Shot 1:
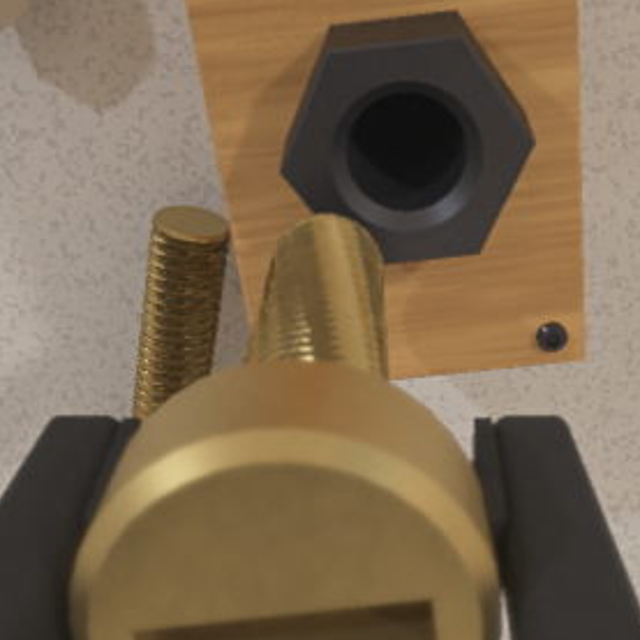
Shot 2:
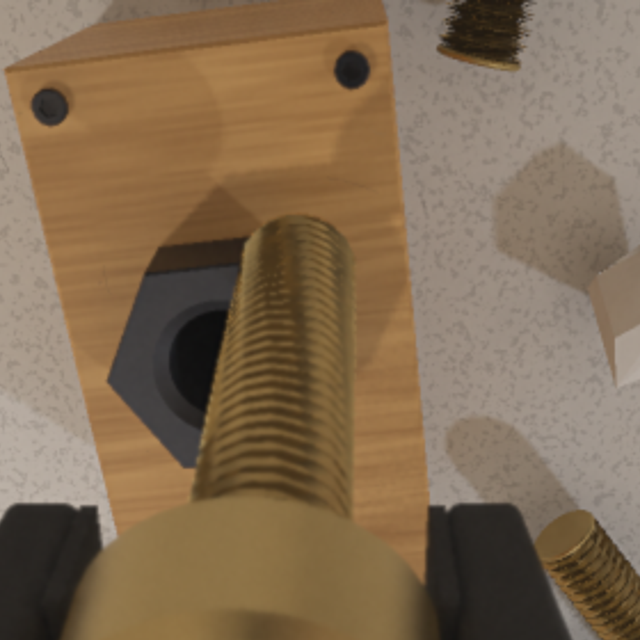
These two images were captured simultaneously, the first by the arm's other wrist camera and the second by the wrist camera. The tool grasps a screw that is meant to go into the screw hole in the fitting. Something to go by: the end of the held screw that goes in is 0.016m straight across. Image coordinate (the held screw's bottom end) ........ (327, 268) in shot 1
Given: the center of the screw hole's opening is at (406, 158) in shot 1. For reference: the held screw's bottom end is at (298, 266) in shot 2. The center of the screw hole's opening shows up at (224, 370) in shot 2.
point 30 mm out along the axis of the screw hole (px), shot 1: (412, 248)
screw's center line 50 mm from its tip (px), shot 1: (311, 408)
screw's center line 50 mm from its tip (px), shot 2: (275, 471)
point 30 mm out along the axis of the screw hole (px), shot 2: (199, 459)
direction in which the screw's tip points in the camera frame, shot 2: [0.02, -0.61, 0.79]
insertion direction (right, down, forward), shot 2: [0.01, -0.50, 0.87]
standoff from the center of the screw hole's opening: 1.1 mm
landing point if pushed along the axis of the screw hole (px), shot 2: (298, 264)
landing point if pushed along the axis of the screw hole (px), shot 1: (328, 264)

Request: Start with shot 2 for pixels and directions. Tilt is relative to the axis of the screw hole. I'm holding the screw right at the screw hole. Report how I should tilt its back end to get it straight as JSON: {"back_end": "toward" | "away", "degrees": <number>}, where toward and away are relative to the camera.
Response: {"back_end": "toward", "degrees": 8}

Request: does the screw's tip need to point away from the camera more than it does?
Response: yes

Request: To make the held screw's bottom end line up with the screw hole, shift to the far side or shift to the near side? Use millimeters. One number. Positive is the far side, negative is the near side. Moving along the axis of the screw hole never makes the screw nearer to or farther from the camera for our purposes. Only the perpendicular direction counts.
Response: 17.4

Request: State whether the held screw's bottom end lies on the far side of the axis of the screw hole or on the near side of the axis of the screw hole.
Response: near side

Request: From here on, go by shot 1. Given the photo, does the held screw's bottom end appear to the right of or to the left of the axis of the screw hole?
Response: left
